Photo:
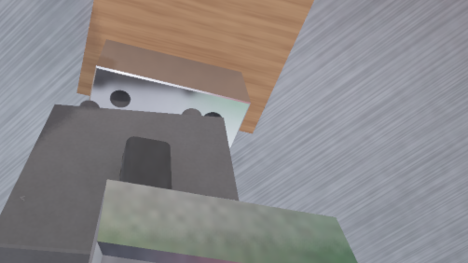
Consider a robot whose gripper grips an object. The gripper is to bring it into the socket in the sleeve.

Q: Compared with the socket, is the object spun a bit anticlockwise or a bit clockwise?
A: anticlockwise

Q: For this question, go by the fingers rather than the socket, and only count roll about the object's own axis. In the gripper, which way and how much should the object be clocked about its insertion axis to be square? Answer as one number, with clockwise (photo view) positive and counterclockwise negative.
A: 9°

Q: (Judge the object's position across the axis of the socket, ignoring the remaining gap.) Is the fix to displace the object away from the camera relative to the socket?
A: Yes

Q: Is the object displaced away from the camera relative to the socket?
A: No

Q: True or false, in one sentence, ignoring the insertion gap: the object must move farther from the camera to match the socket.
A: True, it must move farther from the camera.

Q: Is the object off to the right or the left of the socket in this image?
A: The left

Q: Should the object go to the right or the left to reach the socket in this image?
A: The right
